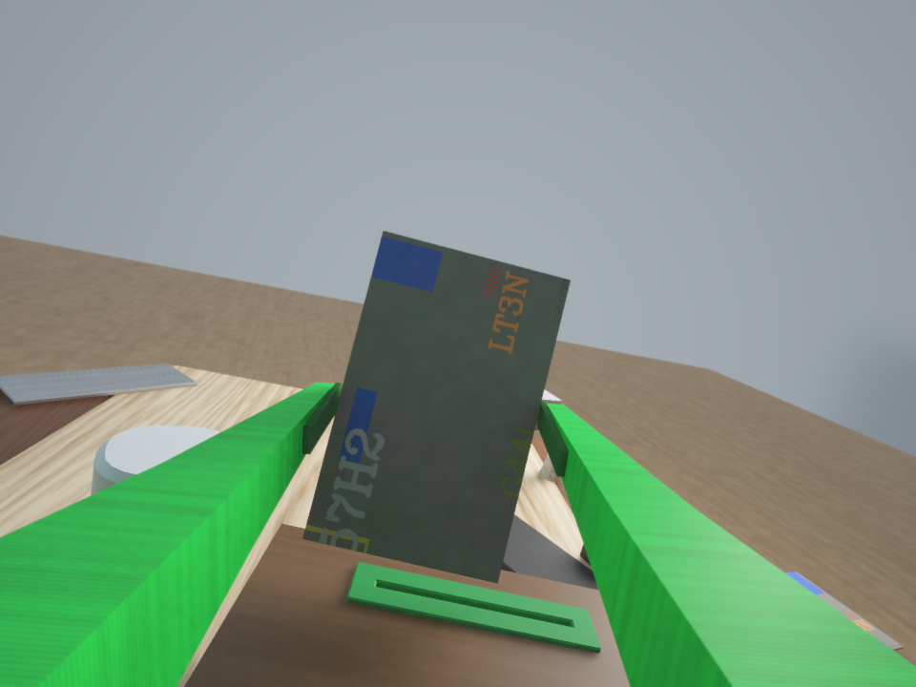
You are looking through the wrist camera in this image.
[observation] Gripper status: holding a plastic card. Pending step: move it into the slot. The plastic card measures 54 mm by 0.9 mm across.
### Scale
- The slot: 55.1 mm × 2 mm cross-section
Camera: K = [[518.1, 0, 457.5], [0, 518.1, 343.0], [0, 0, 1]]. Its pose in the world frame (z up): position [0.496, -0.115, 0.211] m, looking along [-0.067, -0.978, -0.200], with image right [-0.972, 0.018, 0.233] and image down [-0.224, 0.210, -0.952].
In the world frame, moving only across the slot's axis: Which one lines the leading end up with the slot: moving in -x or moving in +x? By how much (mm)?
-x, 22.4 mm

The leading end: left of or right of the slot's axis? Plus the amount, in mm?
left, 22.3 mm

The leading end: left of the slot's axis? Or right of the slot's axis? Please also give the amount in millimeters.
left, 22.3 mm

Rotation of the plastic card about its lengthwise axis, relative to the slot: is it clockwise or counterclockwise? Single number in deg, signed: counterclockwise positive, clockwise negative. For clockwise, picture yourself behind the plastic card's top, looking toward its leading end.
0.0

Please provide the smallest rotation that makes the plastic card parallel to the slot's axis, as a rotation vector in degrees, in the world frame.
[-14, 1, 0]

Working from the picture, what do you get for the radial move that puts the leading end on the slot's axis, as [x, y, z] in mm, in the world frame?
[-22.4, 1.3, 0.0]

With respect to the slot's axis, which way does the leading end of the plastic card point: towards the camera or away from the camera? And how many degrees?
towards, 14.5 degrees
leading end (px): [401, 561]
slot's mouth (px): [475, 603]
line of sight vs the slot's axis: 53.2 degrees
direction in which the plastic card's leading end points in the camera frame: [-0.24, 0.97, -0.05]
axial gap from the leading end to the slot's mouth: 7.3 mm
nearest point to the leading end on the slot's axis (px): [481, 580]
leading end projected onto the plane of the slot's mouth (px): [395, 584]
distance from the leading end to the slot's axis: 22.4 mm
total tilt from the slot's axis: 14.5 degrees
